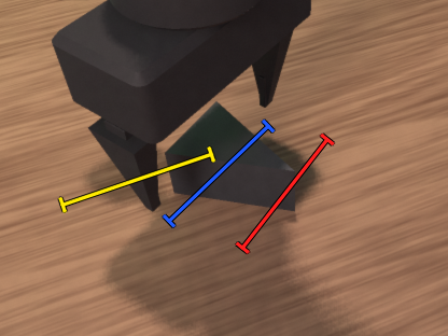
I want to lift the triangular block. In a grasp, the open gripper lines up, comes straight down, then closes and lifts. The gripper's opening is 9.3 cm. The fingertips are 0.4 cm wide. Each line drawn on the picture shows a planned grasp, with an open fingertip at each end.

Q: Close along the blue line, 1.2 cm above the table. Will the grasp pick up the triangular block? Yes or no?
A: Yes
